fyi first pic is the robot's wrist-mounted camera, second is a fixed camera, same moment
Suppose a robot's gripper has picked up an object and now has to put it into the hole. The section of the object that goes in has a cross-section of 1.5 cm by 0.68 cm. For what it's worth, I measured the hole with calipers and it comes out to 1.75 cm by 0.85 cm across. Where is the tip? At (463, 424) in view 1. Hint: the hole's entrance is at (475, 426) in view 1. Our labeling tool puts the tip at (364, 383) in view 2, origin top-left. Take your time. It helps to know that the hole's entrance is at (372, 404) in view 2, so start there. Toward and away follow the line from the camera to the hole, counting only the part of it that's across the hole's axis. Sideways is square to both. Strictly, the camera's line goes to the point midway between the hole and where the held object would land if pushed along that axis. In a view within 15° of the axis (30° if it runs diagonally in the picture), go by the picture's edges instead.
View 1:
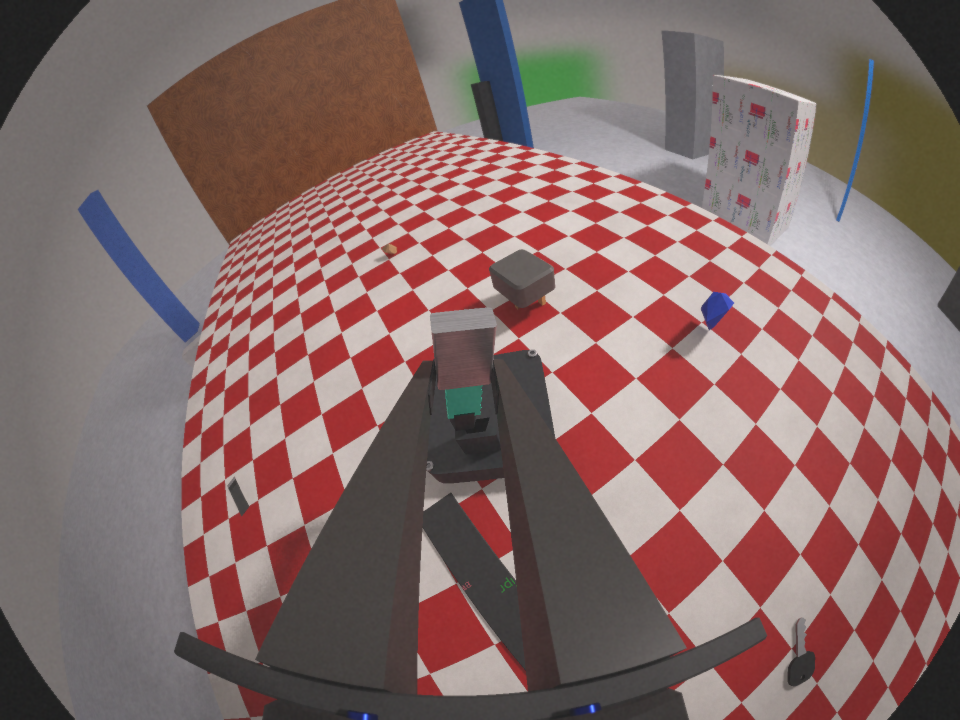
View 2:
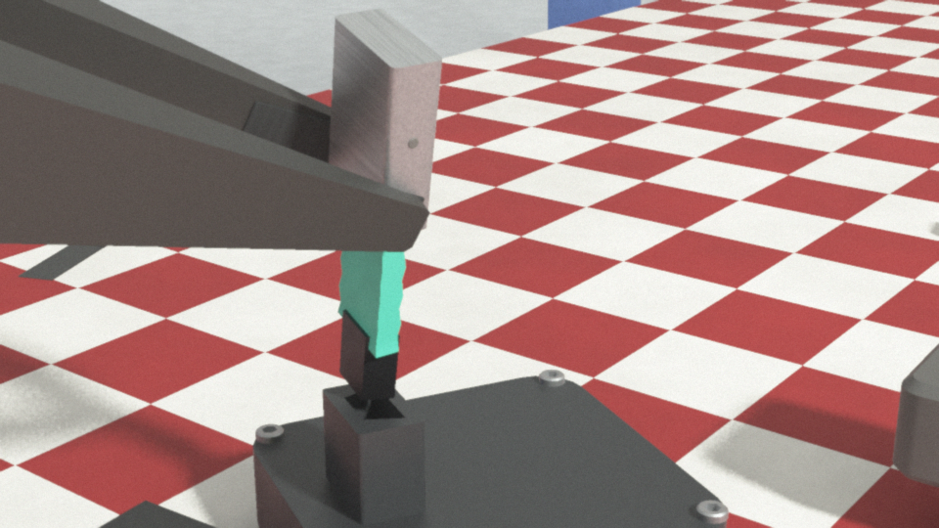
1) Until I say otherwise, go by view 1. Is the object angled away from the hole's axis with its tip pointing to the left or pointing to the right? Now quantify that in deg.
13° left

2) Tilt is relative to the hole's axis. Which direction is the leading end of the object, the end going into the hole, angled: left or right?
left

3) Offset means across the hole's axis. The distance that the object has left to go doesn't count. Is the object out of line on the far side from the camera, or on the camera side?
On the far side from the camera, 2.8 mm.

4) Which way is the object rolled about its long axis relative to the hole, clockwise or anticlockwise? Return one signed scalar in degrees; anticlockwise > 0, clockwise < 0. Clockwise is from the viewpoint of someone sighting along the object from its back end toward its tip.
8
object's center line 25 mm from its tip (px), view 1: (463, 401)
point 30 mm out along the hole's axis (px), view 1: (461, 398)
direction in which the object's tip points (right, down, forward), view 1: [-0.04, 0.61, 0.79]
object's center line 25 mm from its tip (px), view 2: (370, 288)
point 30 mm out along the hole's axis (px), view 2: (368, 273)
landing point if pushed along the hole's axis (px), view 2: (364, 393)
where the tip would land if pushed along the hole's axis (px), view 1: (465, 426)
